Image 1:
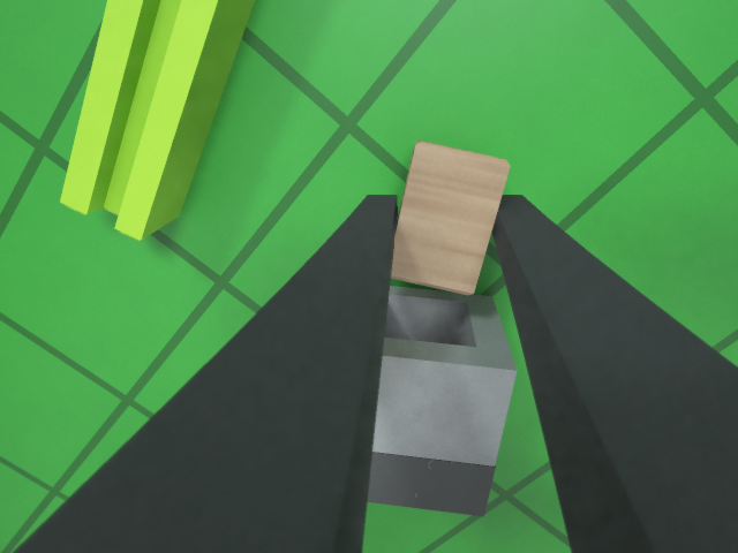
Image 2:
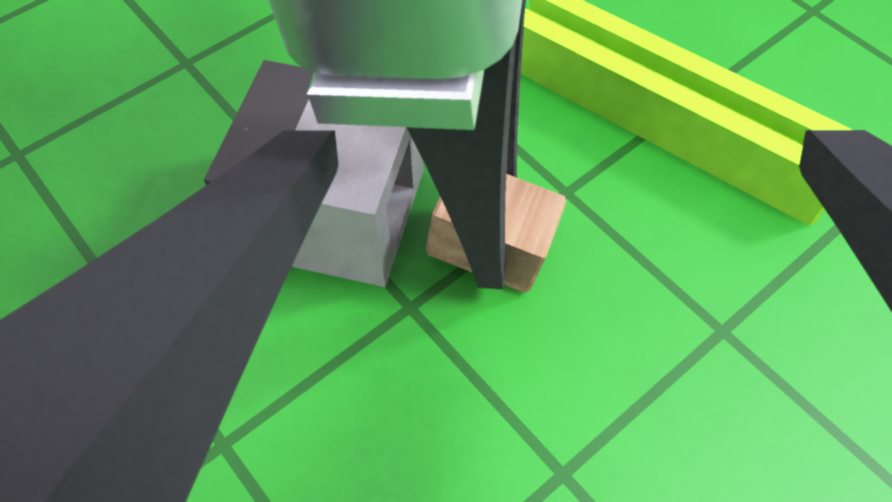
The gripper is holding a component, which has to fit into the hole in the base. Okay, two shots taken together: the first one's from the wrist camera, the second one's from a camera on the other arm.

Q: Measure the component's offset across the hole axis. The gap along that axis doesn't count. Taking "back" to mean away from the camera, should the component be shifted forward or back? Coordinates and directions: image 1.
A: forward
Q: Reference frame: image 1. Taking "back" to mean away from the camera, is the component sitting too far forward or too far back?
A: too far back
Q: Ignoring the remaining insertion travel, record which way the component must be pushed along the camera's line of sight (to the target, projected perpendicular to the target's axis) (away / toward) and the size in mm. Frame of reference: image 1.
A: Toward, 1.5 mm
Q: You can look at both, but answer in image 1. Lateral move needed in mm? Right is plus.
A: 1.2 mm
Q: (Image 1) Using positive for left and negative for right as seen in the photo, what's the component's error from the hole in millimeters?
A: +1.2 mm
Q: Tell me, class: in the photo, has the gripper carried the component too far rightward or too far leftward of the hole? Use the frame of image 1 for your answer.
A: It has carried it too far leftward.
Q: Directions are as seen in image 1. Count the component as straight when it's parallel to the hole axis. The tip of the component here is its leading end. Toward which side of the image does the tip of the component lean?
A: Left
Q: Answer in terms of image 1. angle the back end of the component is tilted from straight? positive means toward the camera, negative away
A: -8°
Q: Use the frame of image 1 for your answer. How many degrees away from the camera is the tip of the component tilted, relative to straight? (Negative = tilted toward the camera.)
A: -8°
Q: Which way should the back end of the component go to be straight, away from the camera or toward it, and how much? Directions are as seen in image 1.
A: Toward the camera, 8 degrees.
